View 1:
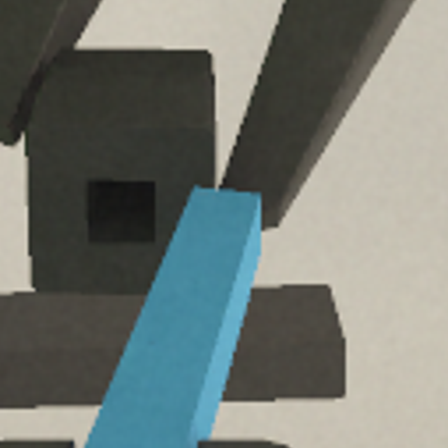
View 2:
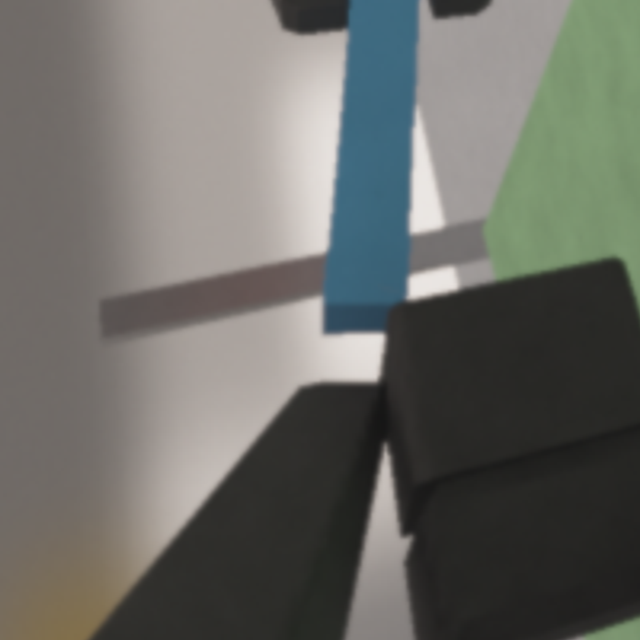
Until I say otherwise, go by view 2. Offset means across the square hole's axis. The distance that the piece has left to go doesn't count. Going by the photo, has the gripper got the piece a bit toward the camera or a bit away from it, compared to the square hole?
A bit toward the camera, 2 mm.

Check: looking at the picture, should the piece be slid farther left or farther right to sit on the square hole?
Farther right

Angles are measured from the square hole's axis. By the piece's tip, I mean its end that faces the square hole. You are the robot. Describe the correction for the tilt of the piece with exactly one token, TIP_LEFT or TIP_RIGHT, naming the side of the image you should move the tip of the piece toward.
TIP_RIGHT

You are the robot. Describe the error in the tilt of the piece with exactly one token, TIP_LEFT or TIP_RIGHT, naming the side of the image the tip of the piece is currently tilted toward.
TIP_LEFT

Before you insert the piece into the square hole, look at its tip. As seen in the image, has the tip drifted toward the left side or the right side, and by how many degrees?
The left side, 11 degrees

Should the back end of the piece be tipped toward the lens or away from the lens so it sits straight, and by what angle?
Toward the lens, 2°

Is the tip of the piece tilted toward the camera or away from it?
toward
